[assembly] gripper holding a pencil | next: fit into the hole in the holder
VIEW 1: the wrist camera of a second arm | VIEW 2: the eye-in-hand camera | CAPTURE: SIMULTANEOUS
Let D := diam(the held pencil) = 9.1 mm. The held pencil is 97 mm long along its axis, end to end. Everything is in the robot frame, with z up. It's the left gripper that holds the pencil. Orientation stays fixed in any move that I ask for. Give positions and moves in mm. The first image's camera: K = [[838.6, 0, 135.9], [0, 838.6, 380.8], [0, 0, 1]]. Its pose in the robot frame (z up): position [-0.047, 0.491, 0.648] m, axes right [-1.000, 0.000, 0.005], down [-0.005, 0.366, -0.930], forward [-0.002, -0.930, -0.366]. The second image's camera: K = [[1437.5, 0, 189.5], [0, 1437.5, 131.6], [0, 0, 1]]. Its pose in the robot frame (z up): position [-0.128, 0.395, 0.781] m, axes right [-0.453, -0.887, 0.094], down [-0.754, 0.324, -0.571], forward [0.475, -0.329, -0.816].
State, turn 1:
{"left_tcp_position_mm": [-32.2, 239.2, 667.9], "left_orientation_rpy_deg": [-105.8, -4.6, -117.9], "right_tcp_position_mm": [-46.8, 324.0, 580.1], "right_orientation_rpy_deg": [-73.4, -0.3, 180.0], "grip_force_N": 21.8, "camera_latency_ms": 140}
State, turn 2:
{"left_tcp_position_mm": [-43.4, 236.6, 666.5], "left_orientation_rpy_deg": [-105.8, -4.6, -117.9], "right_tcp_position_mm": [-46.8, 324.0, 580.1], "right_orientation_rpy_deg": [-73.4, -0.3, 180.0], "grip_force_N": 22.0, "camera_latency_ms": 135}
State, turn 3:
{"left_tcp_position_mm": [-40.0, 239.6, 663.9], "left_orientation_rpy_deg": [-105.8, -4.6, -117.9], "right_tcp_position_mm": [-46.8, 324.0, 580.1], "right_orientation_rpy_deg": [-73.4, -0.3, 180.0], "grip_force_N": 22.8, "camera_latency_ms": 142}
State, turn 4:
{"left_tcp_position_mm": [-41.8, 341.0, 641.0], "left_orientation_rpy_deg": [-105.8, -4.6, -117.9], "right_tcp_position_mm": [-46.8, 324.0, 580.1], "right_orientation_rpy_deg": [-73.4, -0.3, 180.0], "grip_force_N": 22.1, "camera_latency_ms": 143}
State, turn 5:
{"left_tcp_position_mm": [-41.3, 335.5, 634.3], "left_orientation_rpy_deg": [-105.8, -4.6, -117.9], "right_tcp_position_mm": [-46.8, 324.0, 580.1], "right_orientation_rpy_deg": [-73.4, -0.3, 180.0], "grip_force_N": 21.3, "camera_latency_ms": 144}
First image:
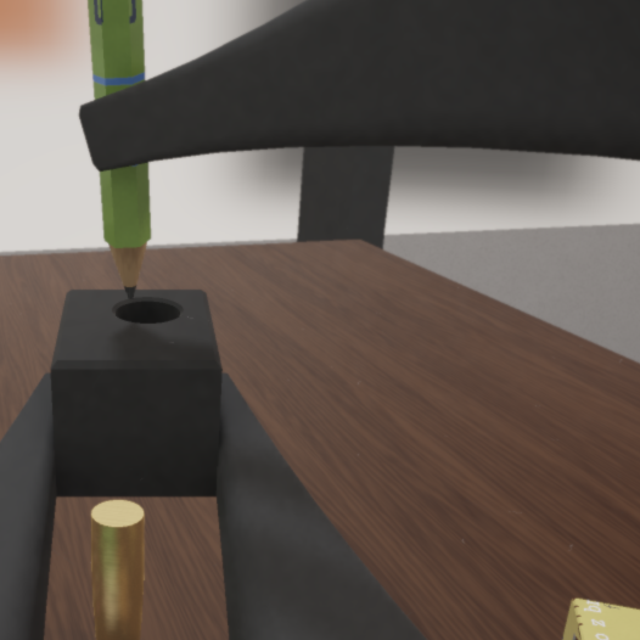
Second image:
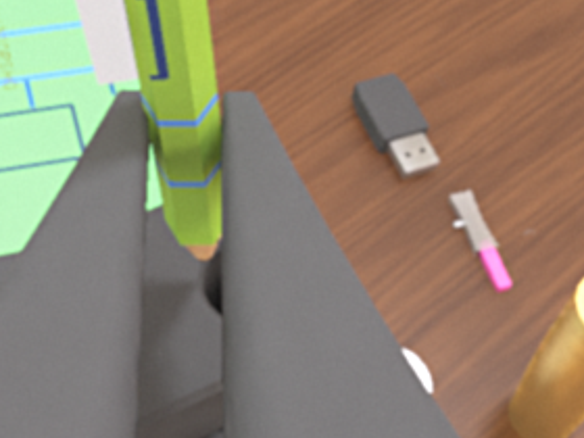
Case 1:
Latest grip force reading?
21.3 N
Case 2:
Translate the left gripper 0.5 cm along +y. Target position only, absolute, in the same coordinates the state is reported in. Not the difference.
[-41.3, 340.5, 634.3]
